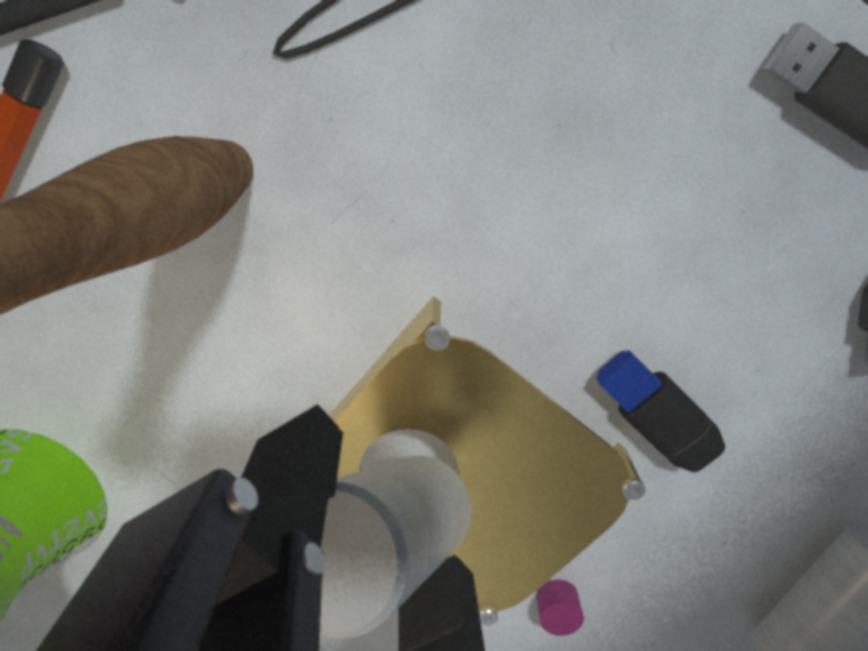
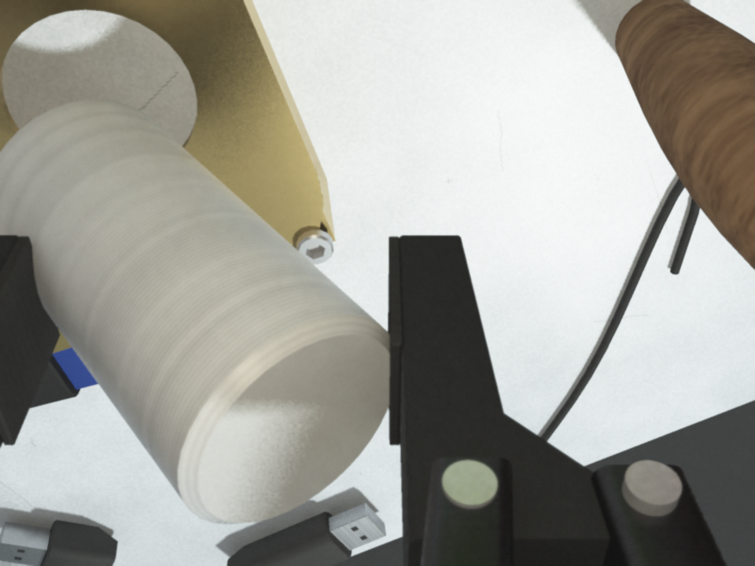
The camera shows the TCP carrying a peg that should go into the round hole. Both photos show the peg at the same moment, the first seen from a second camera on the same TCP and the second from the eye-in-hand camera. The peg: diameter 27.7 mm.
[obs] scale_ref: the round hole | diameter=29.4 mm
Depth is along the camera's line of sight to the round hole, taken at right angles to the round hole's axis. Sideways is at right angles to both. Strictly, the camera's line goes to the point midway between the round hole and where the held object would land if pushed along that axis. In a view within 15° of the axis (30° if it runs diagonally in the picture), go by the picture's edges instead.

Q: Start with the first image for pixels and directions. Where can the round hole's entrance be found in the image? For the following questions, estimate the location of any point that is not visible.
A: (409, 472)
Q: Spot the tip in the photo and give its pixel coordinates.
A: (421, 507)
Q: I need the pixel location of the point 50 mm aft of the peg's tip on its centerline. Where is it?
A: (345, 552)
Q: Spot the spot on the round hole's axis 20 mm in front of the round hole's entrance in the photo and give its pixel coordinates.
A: (405, 517)
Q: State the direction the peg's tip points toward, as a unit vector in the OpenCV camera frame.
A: [0.27, 0.11, 0.96]
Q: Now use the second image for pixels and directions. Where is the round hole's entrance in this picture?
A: (100, 101)
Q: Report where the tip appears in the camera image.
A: (81, 186)
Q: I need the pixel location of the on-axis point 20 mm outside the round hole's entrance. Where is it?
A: (82, 170)
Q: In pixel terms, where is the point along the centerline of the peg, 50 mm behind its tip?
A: (272, 397)
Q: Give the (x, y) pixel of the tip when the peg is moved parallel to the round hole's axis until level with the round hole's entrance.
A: (96, 126)
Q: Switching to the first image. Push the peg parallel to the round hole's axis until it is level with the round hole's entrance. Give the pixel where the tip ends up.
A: (423, 469)
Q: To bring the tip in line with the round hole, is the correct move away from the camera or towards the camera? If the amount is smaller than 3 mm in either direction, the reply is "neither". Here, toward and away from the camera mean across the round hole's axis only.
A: neither
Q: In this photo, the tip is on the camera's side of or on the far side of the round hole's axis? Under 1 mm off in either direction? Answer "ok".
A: Camera's side
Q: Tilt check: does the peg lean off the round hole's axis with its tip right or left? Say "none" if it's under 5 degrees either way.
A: Right
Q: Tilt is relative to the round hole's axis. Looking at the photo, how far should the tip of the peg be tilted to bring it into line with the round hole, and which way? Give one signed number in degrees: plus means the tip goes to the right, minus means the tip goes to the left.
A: -16.7°
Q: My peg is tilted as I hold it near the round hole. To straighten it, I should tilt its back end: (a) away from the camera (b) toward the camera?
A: a
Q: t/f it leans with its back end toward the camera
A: true
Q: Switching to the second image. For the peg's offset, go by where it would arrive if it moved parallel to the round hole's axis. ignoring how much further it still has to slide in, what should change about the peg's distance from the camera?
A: make it closer
